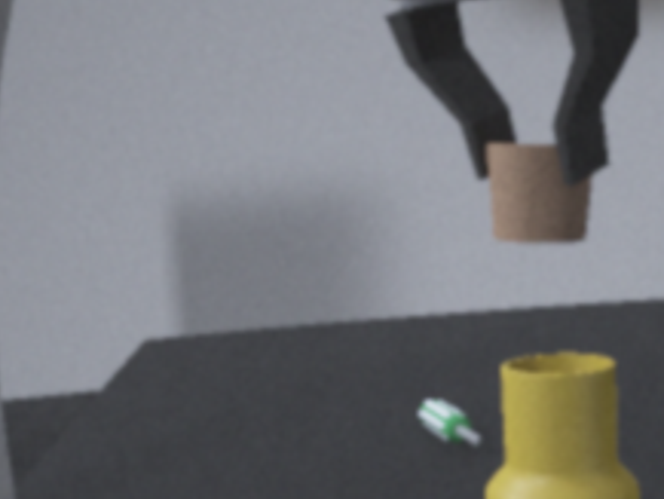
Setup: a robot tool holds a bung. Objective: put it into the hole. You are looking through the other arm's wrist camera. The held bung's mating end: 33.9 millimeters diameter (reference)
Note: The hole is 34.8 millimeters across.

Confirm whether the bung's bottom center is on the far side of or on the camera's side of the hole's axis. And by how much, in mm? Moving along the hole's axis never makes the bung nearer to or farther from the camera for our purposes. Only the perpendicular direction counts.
Hard to tell from this view: somewhere between 7 mm to the camera's side and 17 mm to the far side. I'd look again from closer, or from another side.
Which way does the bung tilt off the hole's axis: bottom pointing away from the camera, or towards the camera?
Away
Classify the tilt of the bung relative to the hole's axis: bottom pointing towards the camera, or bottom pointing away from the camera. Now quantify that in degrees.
Away, 4°
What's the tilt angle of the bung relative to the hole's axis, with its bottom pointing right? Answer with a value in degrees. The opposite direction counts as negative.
-3
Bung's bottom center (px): [539, 238]
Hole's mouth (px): [558, 363]
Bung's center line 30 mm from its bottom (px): [541, 149]
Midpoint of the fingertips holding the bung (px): [541, 171]
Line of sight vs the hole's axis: 80°
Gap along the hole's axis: 41 mm
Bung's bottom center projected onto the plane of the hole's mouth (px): [543, 359]
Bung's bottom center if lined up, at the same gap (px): [554, 239]
